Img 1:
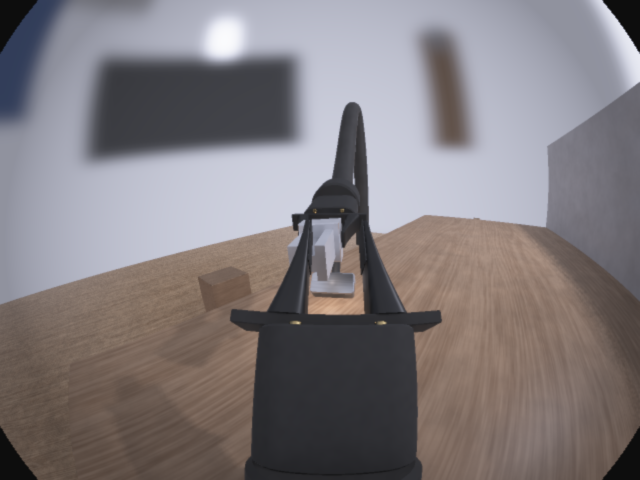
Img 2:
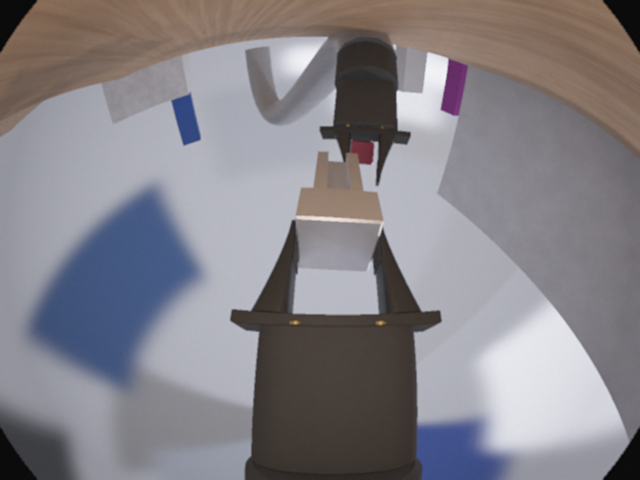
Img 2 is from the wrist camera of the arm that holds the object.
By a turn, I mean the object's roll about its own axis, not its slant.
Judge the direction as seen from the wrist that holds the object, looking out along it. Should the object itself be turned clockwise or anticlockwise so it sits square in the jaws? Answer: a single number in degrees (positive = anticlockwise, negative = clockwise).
+2

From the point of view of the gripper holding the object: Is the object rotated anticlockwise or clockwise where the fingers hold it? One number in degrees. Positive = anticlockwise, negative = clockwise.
-2
